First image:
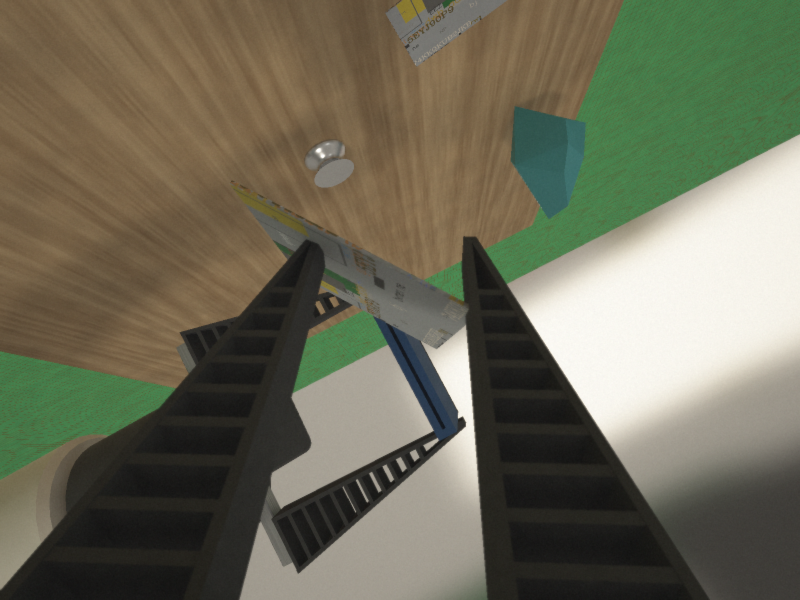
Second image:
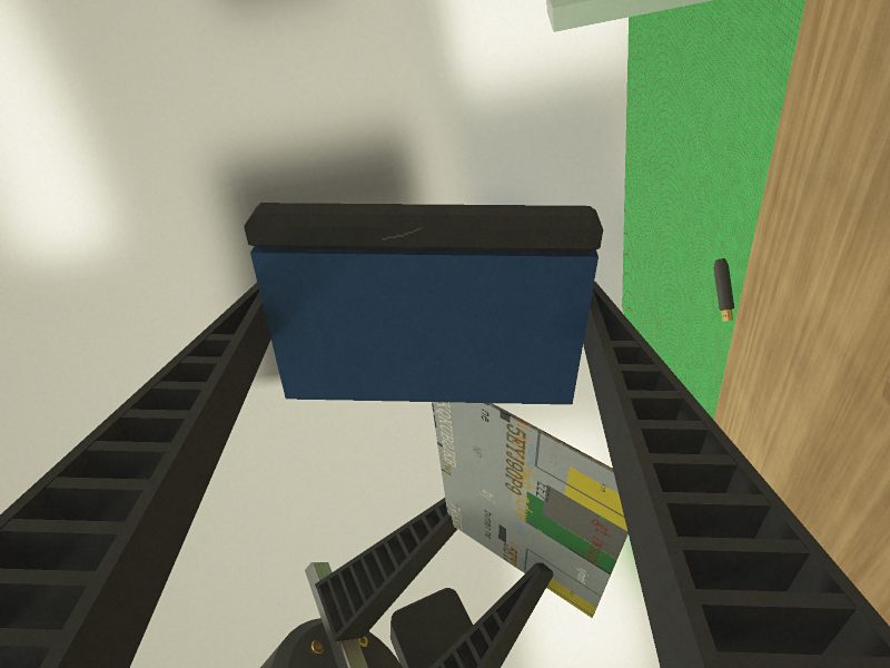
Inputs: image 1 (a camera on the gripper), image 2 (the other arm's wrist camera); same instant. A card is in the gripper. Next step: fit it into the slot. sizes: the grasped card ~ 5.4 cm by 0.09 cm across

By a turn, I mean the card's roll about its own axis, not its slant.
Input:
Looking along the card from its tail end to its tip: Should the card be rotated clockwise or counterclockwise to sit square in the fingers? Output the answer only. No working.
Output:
counterclockwise
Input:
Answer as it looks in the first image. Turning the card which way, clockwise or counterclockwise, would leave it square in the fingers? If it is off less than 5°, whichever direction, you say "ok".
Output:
counterclockwise
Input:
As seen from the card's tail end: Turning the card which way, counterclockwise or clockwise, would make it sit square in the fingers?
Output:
counterclockwise
